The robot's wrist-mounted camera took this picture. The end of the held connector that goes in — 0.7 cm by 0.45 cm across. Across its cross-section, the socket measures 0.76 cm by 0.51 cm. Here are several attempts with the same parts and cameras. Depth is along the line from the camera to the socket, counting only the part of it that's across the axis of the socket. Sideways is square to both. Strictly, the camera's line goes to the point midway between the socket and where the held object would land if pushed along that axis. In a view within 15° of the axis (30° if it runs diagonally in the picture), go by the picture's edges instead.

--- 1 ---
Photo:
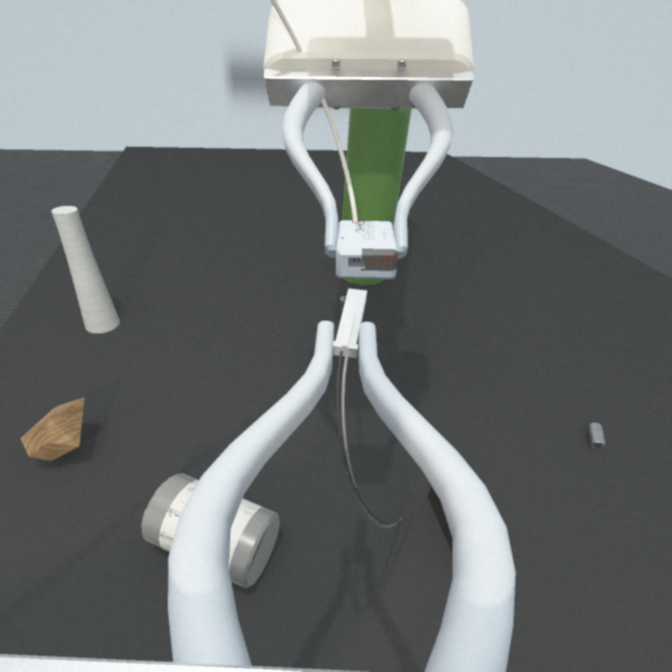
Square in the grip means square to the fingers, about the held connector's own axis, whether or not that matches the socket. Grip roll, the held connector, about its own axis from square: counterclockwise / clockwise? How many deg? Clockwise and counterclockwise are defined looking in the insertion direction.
Counterclockwise, 1°

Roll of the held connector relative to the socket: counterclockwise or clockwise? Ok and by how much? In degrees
0°

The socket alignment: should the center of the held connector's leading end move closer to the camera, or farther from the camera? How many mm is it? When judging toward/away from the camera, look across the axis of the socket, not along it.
Farther, 2.2 mm

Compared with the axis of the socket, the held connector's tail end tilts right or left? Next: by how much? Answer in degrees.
Left, 9°
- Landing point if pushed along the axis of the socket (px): (357, 258)

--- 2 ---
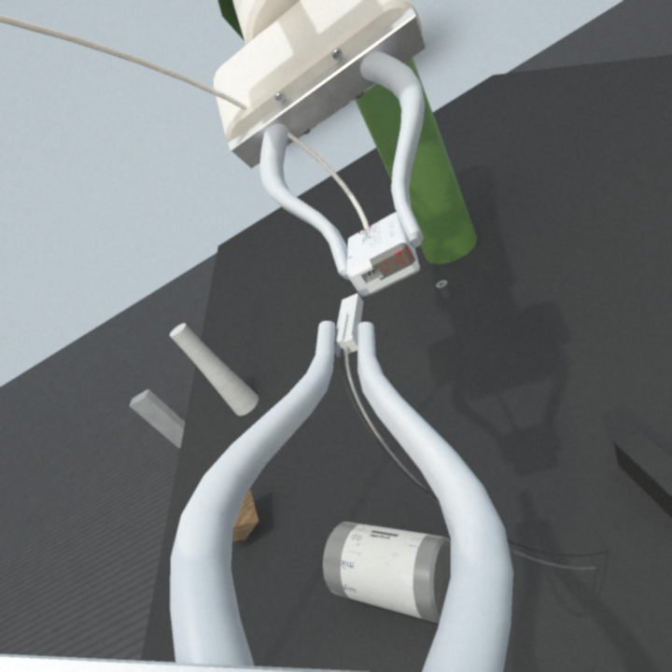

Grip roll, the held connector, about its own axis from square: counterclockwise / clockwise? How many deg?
Counterclockwise, 31°

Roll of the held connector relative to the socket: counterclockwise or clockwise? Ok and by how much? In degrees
Clockwise, 1°

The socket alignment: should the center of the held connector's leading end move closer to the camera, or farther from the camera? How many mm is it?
Closer, 3.8 mm

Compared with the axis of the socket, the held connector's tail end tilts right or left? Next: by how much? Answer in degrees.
Left, 5°
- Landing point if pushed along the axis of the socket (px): (352, 284)

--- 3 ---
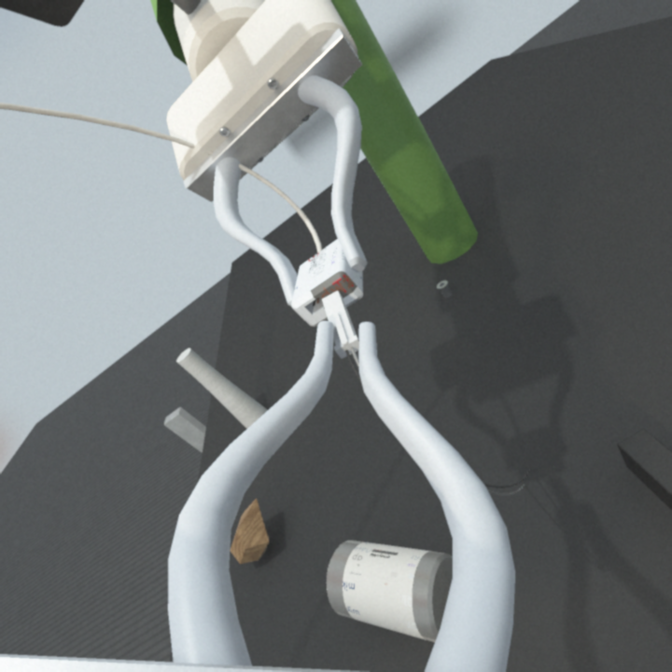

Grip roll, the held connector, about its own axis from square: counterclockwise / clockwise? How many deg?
Counterclockwise, 27°

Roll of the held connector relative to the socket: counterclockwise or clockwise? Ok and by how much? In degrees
Clockwise, 11°

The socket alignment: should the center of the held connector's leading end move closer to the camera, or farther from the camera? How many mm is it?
Farther, 6.1 mm

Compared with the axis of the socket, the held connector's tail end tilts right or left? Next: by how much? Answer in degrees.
Right, 14°
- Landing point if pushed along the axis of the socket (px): (332, 295)

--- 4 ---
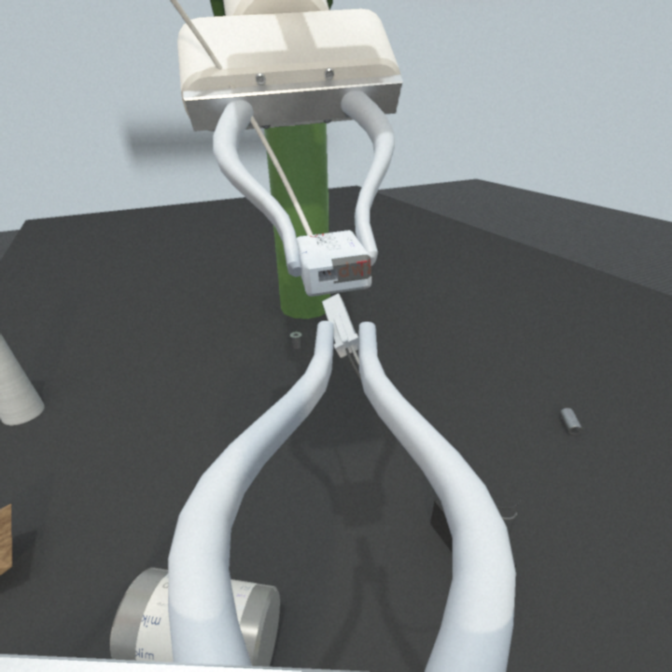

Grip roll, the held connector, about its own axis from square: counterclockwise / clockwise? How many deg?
Counterclockwise, 24°

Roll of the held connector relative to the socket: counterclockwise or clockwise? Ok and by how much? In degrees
Counterclockwise, 21°

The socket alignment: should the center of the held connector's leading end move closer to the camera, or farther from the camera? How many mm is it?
Closer, 7.4 mm
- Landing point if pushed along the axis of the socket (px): (329, 293)

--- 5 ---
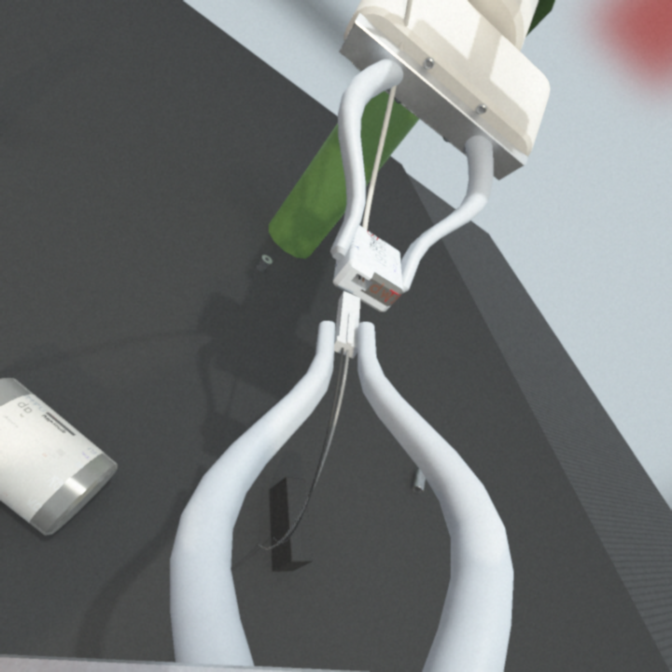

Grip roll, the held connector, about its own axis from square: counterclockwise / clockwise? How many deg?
Clockwise, 25°

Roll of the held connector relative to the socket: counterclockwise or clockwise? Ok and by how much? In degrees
Counterclockwise, 8°

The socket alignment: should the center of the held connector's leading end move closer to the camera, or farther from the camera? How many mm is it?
Closer, 0.3 mm

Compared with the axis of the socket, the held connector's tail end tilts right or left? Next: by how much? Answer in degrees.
0°
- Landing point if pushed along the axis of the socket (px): (350, 282)

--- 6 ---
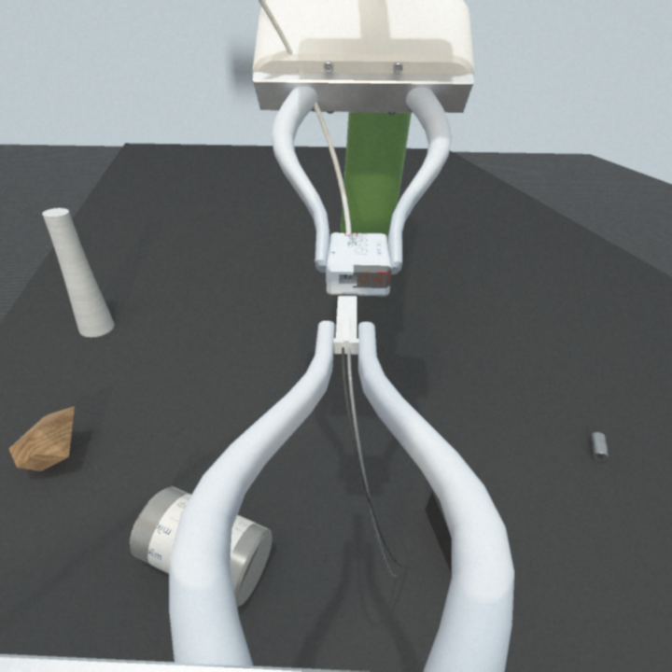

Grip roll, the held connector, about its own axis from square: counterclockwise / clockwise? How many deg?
0°

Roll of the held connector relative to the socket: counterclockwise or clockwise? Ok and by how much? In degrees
0°

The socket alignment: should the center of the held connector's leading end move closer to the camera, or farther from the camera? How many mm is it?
Closer, 0.3 mm

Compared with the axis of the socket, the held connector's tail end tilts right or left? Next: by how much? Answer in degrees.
0°
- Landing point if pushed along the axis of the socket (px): (347, 280)

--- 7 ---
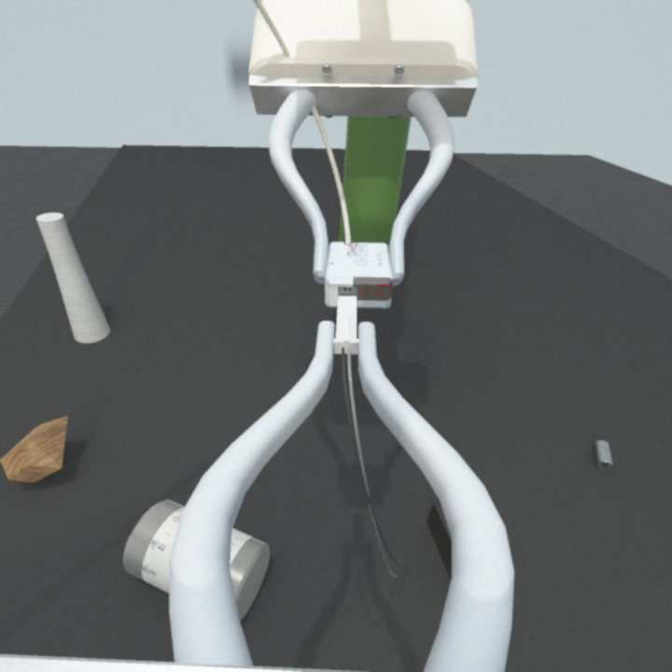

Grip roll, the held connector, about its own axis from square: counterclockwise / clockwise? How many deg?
0°

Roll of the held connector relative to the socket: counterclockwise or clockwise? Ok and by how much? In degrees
0°

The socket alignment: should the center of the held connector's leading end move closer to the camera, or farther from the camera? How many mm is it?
0.0 mm

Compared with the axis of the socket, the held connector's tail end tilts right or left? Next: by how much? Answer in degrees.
0°
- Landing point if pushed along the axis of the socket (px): (347, 292)

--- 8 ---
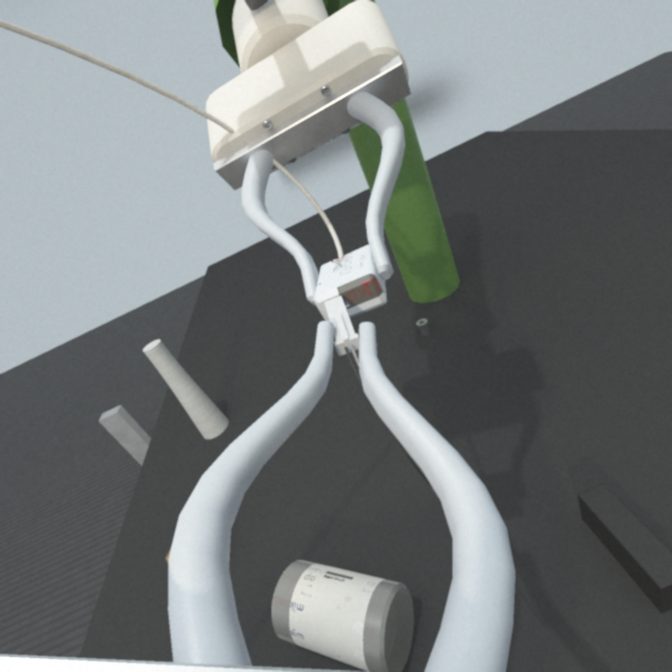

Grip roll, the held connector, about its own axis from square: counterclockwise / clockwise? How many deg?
Counterclockwise, 19°

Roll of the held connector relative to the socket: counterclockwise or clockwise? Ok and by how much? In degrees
Clockwise, 8°

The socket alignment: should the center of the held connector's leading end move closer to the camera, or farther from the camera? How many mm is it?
Farther, 2.4 mm

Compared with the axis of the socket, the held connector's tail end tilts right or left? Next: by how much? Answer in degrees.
Right, 13°
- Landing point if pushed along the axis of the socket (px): (335, 298)
